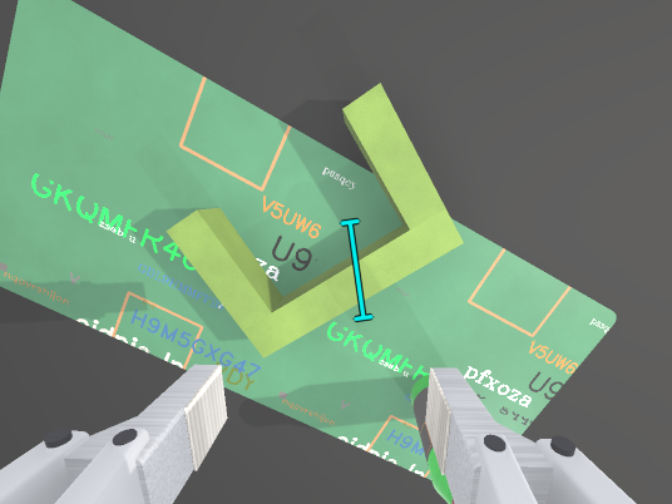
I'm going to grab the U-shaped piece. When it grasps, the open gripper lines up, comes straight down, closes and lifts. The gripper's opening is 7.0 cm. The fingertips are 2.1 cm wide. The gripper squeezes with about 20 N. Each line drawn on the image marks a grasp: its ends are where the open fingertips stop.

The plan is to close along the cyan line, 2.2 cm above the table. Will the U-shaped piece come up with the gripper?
Yes
